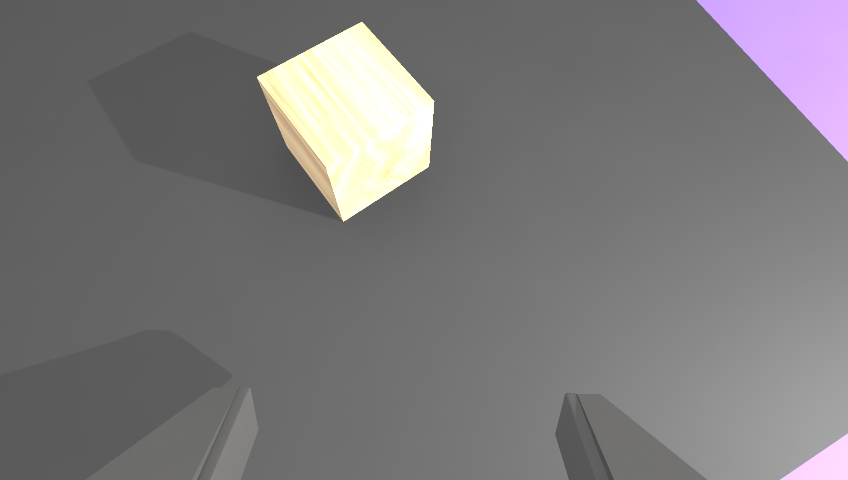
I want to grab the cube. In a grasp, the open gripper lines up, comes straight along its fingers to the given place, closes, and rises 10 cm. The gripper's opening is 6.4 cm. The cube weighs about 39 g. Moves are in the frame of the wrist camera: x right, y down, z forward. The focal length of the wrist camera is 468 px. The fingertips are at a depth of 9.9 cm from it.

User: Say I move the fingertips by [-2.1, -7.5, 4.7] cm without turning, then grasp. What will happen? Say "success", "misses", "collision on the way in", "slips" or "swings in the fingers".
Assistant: slips

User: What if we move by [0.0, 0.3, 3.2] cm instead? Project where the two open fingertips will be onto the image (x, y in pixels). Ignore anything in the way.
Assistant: [297, 377] and [526, 381]

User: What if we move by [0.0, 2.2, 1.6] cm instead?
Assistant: [279, 473] and [540, 477]

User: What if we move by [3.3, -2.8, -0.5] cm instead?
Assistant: [414, 274] and [730, 281]

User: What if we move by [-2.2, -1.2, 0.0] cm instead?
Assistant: [148, 350] and [454, 356]

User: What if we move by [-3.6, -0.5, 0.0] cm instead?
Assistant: [83, 384] and [389, 390]

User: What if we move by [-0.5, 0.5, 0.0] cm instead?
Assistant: [229, 431] and [533, 436]
